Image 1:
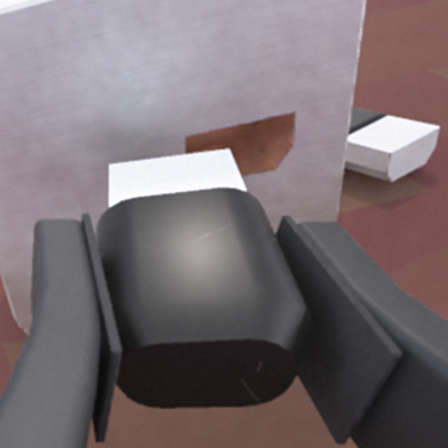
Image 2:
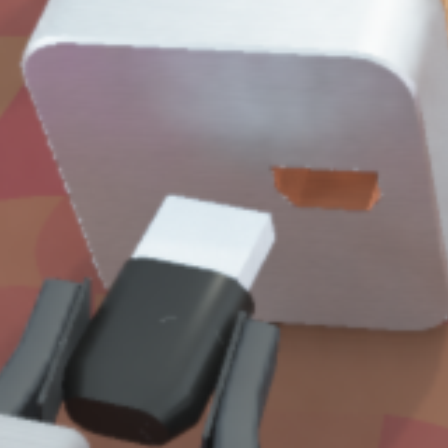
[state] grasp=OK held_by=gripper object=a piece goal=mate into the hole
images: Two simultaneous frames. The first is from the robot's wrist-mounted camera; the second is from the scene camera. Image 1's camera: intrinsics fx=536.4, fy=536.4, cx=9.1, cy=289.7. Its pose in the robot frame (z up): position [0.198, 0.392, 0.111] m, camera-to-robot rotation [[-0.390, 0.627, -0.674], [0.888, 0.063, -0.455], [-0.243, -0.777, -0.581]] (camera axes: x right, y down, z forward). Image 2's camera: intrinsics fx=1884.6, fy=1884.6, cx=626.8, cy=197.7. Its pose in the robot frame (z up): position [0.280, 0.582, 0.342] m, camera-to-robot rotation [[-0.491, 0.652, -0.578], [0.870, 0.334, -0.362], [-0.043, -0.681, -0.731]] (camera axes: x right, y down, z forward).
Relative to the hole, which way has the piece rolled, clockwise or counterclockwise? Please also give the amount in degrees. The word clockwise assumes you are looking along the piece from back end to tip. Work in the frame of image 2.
Clockwise, 2°
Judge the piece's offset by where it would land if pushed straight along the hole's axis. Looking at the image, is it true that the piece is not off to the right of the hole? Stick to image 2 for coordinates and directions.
Yes
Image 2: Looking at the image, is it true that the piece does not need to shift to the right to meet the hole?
No
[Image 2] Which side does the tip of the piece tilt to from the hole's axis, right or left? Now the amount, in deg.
Right, 7°
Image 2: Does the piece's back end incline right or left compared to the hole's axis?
Left
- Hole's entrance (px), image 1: [238, 151]
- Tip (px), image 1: [168, 184]
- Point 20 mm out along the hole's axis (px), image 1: [272, 193]
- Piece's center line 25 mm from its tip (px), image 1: [181, 254]
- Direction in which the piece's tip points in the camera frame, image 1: [0.15, -0.61, 0.78]
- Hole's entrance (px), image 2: [327, 189]
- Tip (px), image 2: [224, 223]
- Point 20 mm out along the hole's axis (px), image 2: [305, 260]
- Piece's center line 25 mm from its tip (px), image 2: [174, 314]
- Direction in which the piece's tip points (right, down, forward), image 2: [0.25, -0.71, 0.66]
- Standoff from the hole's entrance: 14.5 mm
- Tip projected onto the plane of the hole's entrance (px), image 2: [242, 172]
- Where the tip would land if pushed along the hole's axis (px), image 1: [154, 155]
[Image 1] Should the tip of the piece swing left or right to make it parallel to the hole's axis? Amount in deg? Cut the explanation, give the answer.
Left, 7°
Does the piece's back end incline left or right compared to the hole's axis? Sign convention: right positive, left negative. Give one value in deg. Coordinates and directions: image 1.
-7
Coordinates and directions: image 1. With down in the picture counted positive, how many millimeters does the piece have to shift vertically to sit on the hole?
-1.0 mm
